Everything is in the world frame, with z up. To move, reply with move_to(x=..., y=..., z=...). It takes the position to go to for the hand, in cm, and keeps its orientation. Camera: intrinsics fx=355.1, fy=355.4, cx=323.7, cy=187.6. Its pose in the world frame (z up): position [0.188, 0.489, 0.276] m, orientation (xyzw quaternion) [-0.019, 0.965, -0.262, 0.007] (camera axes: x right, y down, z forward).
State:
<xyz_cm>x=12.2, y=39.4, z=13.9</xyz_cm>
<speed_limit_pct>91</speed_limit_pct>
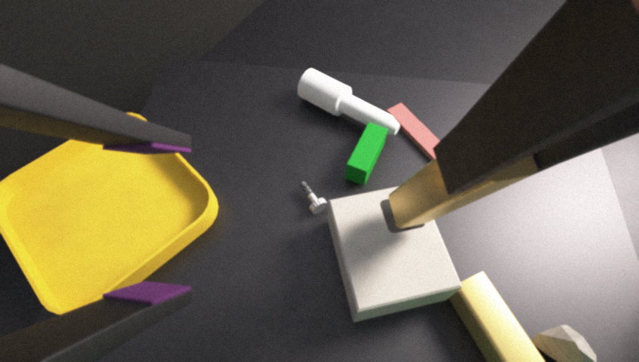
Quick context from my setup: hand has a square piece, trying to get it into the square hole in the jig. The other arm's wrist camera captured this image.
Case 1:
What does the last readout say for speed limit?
91%
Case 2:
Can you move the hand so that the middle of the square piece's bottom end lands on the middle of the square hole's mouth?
move_to(x=12.3, y=39.0, z=12.3)
